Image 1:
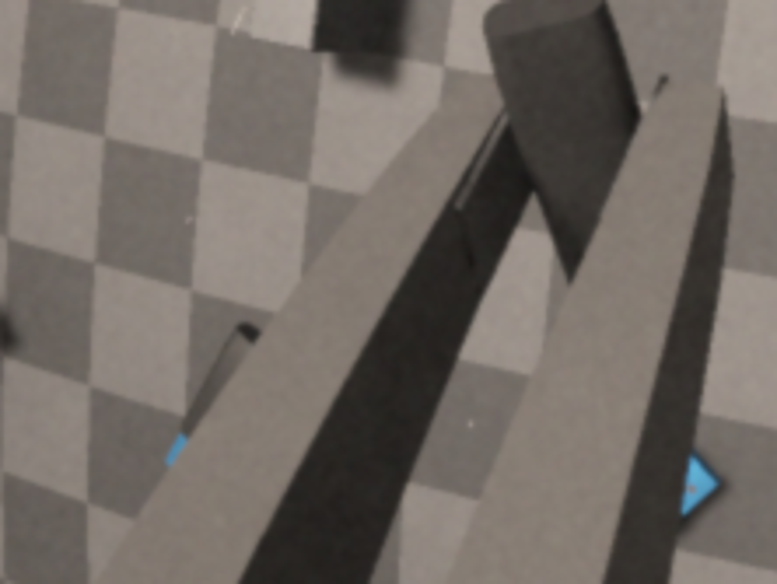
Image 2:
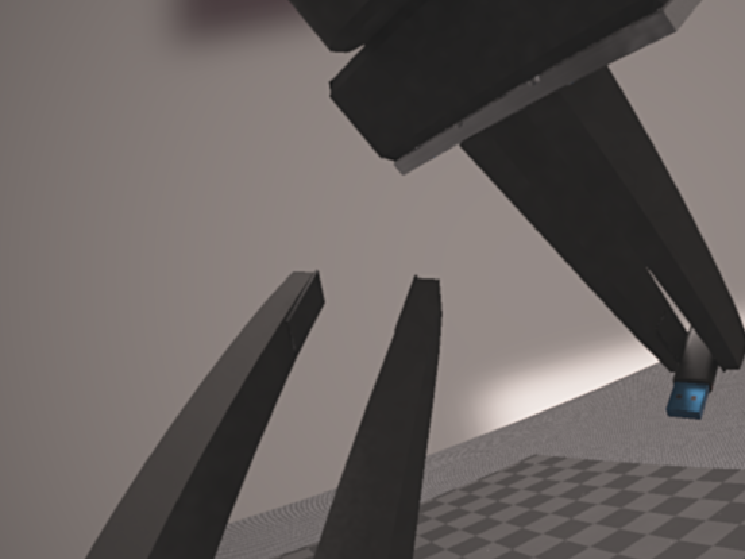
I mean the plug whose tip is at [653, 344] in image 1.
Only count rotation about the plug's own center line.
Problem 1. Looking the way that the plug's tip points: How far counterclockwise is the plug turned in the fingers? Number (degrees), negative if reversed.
+18
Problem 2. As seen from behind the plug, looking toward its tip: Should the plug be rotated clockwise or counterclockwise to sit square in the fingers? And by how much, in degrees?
18° clockwise
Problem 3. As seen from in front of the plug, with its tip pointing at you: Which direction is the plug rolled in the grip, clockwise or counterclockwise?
Clockwise
